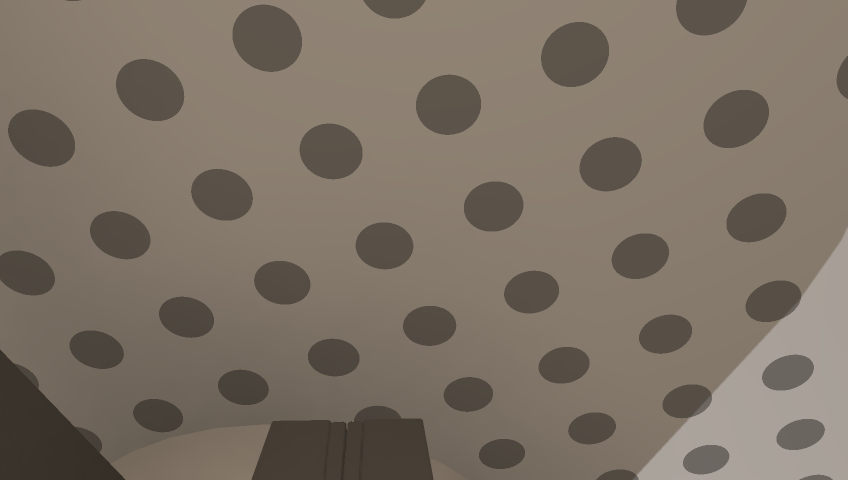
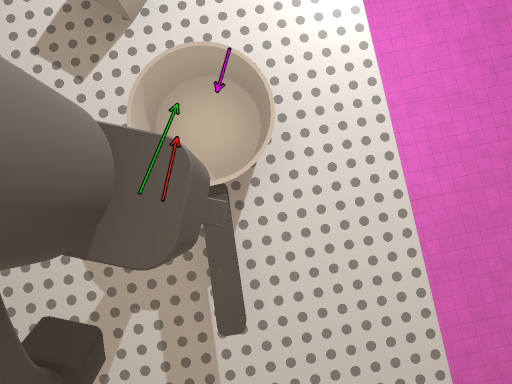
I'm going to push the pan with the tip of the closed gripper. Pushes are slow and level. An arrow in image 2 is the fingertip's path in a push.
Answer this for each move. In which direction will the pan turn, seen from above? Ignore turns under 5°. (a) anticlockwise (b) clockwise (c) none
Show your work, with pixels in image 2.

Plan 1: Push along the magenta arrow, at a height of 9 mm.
Center of mass: (207, 134)
Path: (229, 48) to (217, 91)
Looking along the push, its line passes 4 mm right of the center of mass.
That leaves almost no lever to turn it.
Answer: c
